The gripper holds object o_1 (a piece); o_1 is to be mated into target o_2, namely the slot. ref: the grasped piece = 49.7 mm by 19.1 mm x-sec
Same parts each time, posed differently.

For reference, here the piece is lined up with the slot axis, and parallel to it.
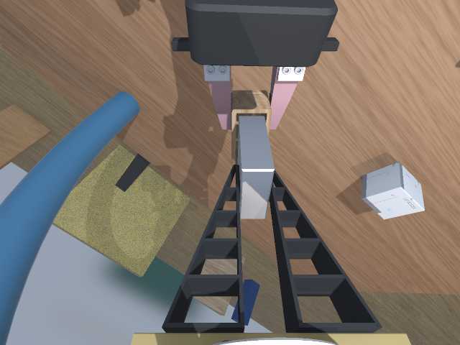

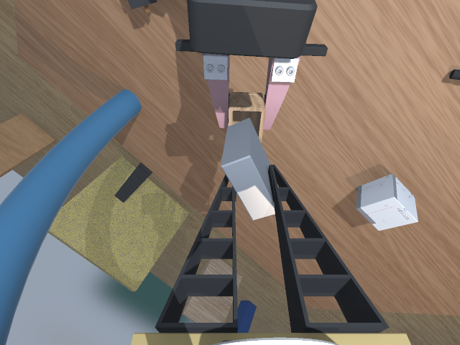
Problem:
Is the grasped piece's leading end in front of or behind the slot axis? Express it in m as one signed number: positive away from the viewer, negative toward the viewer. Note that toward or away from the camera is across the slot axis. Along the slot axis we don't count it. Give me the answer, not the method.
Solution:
+0.0009
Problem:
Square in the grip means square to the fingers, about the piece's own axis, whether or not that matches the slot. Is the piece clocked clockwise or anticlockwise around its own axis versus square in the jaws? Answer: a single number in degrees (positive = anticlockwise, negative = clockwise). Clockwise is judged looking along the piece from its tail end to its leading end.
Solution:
+25.6
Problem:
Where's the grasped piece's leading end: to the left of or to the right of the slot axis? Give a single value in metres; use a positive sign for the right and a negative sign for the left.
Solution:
+0.0046
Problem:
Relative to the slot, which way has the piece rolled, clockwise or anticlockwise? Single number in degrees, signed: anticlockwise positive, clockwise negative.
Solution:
+27.3
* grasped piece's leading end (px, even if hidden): [250, 147]
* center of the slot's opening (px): [244, 139]

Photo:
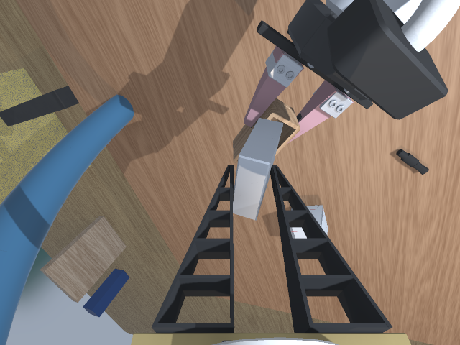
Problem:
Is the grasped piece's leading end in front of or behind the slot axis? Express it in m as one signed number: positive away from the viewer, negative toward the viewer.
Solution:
-0.0042
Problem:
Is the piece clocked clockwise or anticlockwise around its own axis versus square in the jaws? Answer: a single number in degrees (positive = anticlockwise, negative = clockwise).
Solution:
-5.9
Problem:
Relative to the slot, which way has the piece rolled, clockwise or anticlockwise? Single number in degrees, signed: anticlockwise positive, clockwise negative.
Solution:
+26.2
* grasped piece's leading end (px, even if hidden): [265, 147]
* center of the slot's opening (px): [264, 146]

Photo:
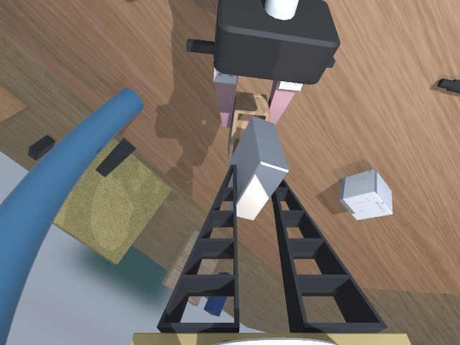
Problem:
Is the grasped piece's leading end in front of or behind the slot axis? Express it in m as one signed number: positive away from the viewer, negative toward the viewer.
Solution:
-0.0081
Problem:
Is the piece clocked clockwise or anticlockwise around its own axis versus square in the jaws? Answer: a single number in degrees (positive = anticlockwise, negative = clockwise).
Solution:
-21.4
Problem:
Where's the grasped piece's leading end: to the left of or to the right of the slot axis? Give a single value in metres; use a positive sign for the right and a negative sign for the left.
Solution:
+0.0020
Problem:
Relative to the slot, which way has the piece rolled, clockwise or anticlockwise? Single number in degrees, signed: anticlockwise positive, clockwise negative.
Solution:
-15.2
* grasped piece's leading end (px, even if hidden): [249, 144]
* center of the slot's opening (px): [247, 140]

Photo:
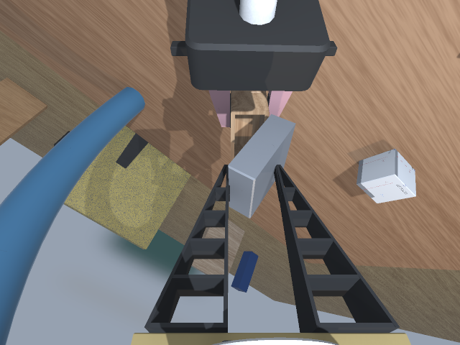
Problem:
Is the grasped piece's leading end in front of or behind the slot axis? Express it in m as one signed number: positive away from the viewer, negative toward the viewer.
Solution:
-0.0037
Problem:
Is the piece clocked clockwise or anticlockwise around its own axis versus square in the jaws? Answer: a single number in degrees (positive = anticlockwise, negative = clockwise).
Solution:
+0.6
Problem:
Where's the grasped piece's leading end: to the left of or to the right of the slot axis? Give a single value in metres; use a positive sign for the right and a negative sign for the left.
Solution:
+0.0246
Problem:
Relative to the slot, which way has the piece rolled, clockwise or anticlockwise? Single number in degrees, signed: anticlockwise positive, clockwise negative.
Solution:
0.0
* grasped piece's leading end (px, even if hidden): [278, 142]
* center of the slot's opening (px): [248, 140]

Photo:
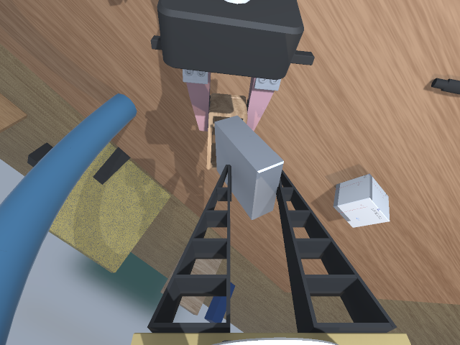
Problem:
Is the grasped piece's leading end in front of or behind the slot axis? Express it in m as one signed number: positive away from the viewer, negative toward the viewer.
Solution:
-0.0042
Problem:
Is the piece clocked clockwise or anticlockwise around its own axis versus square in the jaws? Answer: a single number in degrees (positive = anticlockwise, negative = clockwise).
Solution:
-0.2
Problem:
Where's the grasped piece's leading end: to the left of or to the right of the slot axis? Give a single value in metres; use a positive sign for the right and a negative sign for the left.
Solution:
+0.0005
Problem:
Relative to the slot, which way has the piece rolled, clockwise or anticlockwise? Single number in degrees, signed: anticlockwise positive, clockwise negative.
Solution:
+5.5
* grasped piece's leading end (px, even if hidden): [225, 144]
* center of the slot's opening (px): [225, 145]

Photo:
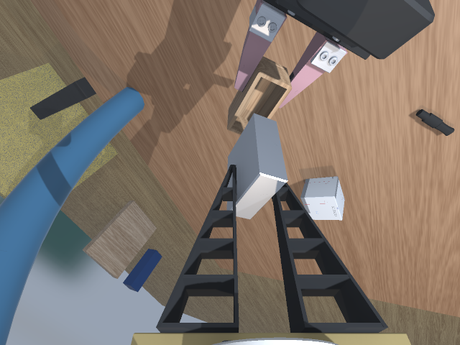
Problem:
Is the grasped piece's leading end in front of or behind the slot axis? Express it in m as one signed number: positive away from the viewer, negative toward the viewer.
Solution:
+0.0124
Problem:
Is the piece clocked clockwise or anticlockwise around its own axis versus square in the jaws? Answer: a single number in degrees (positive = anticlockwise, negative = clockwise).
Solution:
-22.9
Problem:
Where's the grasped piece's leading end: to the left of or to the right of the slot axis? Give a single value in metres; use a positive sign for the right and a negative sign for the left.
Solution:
-0.0067
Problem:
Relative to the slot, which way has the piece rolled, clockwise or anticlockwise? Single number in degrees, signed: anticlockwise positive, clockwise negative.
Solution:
+1.6
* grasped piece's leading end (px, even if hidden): [250, 139]
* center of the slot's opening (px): [256, 110]

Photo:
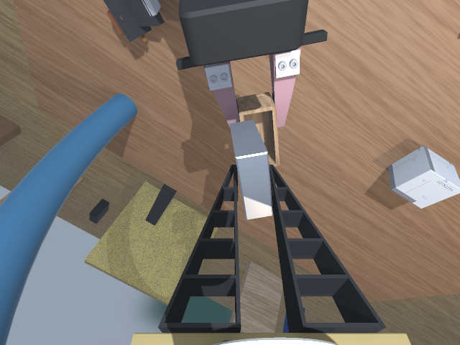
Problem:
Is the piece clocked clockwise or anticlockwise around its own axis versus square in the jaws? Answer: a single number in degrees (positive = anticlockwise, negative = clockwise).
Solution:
+9.2
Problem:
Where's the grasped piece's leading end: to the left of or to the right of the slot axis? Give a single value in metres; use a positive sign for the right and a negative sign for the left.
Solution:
-0.0144
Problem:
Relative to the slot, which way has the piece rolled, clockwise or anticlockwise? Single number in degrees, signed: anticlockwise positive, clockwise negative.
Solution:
-1.2
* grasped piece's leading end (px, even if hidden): [245, 149]
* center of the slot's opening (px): [260, 141]
